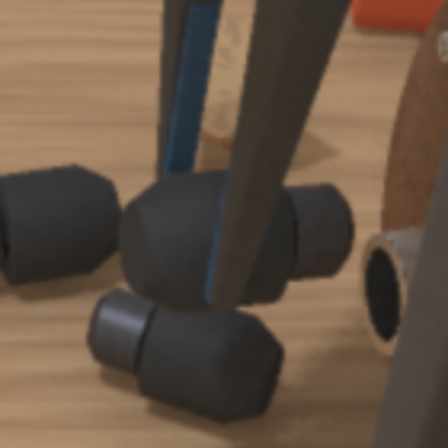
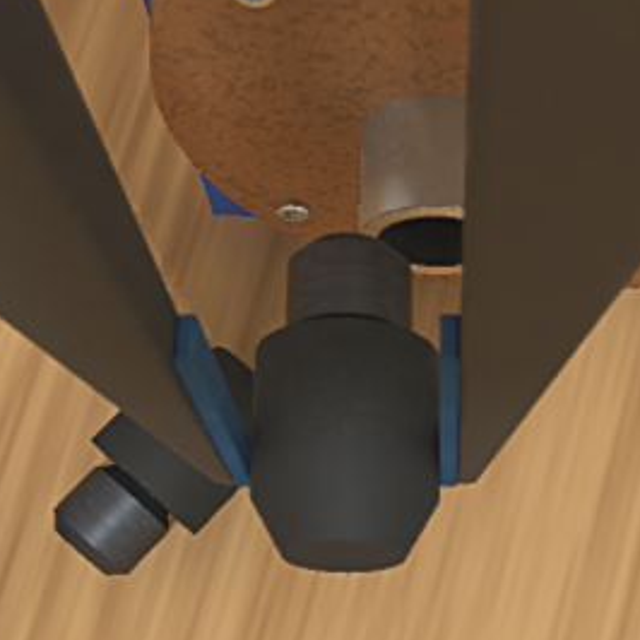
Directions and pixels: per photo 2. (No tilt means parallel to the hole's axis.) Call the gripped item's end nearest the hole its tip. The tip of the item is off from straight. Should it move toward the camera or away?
toward
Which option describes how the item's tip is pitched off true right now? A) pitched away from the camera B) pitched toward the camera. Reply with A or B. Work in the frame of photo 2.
A
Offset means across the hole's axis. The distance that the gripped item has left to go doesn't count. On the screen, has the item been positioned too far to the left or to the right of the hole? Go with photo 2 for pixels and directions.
It has been positioned too far to the left.
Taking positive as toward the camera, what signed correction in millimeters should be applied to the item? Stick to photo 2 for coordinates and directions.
-6 mm
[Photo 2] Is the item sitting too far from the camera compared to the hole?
No
